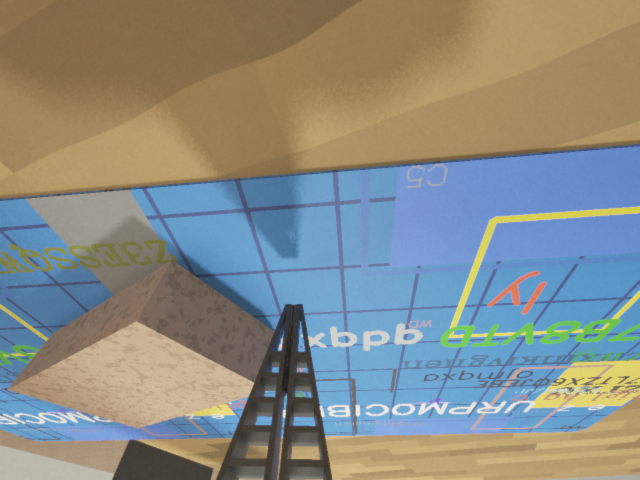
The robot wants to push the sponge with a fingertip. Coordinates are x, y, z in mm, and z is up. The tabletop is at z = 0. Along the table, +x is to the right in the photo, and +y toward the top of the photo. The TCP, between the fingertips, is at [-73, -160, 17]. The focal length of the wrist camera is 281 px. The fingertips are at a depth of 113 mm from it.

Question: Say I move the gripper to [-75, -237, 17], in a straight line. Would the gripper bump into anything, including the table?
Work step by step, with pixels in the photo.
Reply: Path of the gripper's tip: [294, 307] to [297, 386]
Height above the table: 17 mm to 17 mm
Nothing is in the way.
Answer: No.

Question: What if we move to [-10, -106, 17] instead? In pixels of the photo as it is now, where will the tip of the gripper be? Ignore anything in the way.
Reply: [510, 191]
